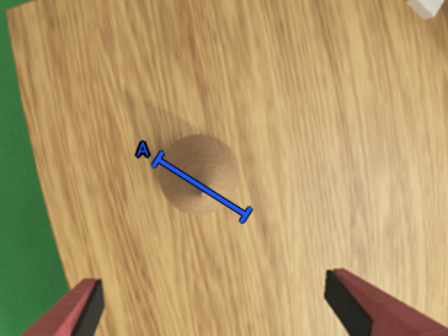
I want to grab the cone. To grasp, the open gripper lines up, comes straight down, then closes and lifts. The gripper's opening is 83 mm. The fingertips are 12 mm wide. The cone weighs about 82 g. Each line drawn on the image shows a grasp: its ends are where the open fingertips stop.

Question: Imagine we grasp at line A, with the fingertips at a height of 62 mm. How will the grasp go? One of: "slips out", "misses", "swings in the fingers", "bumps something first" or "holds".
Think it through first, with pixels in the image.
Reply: Open fingertips: (157, 159) and (245, 214)
Way in: clear.
The fingers overlap it by 22 mm from their tips.
Width at the pads: 21 mm
Once gripped, the pads press on it about 25° from head-on.
Weight: about 82 g
Center of mass: (200, 179), 1 mm horizontally from the middle of where it's gripped
The pads can hold that.
Answer: holds
